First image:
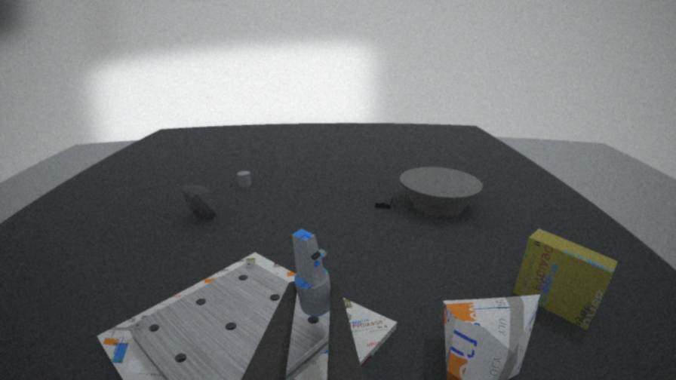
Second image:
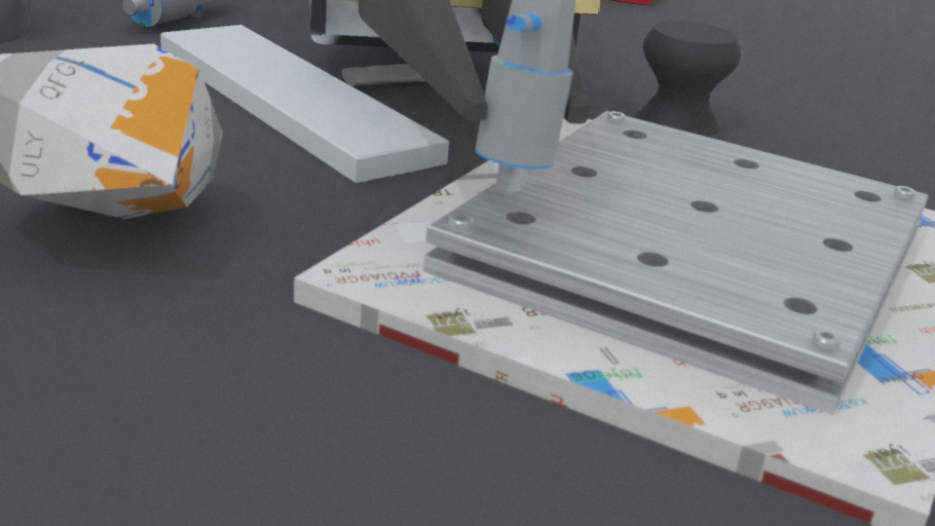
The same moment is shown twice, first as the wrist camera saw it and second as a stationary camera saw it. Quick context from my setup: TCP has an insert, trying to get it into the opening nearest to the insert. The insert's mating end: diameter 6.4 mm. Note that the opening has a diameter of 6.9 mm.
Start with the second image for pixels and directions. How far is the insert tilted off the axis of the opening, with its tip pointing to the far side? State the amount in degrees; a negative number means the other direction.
-7
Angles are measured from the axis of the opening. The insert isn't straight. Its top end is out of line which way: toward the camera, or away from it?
away
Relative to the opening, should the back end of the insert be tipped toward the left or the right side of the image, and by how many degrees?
Toward the left side, 4 degrees
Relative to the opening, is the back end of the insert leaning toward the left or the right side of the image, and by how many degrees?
Toward the right side, 4 degrees
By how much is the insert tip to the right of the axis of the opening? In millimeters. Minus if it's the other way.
-3.5
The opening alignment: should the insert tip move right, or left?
Right
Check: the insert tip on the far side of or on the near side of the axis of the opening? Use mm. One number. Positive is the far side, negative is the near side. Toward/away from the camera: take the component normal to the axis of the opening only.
0.7
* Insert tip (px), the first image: (318, 312)
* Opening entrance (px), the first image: (313, 319)
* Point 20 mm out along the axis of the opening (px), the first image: (311, 293)
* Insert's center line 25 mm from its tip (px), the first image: (312, 281)
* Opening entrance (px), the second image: (520, 218)
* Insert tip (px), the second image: (508, 187)
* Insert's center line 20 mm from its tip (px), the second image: (525, 100)
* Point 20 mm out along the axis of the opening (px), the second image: (531, 135)
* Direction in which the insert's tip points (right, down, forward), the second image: [-0.17, 0.92, 0.35]
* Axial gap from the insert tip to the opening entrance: 6.8 mm
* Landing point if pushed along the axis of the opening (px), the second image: (505, 215)
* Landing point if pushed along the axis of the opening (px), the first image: (318, 321)
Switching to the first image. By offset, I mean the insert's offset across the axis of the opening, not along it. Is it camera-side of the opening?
Yes.
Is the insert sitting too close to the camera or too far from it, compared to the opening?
Too close
